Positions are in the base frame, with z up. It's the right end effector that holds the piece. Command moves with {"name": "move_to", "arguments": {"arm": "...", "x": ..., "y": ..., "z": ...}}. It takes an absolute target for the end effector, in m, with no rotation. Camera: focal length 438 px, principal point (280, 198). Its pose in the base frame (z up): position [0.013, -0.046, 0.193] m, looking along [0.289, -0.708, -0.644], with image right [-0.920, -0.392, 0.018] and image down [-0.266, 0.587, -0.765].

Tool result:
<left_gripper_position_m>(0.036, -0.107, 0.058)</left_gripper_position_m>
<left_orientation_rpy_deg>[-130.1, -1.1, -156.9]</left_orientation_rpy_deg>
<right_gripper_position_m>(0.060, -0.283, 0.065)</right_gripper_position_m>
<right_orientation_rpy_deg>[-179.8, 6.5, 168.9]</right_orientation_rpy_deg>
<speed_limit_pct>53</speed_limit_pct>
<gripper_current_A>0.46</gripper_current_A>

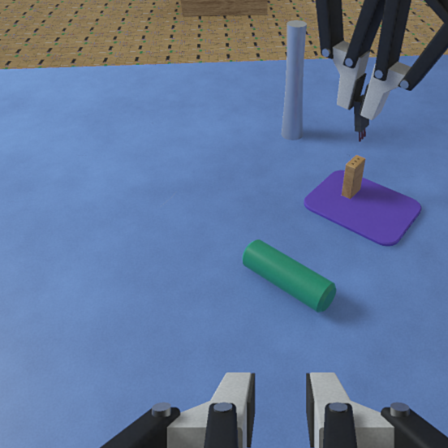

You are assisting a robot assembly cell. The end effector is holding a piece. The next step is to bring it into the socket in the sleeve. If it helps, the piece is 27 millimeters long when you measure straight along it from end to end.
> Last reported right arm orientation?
[-179.8, 6.5, 168.9]
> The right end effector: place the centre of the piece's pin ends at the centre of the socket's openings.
{"name": "move_to", "arguments": {"arm": "right", "x": 0.061, "y": -0.279, "z": 0.050}}
